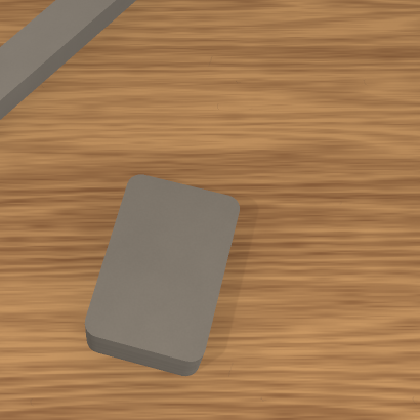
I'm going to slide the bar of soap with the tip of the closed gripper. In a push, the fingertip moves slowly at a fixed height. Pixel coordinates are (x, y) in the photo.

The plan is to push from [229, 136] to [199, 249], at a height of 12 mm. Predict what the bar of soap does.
It slides, and turns clockwise by about 15° (seen from above).
